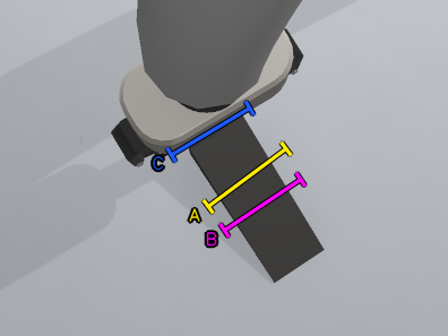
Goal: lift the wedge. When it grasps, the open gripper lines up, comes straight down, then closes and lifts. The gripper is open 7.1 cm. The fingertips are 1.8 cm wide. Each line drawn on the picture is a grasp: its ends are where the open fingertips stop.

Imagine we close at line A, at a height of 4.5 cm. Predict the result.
The fingers miss it, and close on air.
